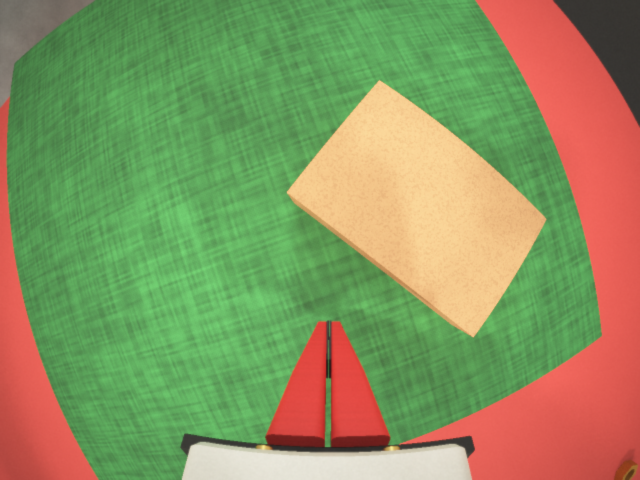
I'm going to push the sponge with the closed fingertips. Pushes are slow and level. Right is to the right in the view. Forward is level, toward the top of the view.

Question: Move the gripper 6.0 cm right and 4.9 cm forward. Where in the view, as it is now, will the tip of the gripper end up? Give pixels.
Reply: (466, 213)

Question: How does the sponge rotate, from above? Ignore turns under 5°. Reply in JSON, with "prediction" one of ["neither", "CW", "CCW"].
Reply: {"prediction": "CCW"}

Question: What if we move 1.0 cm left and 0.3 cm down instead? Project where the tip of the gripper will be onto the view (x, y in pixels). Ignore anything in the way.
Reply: (305, 328)

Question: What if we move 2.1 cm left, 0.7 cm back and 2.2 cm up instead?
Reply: (269, 362)
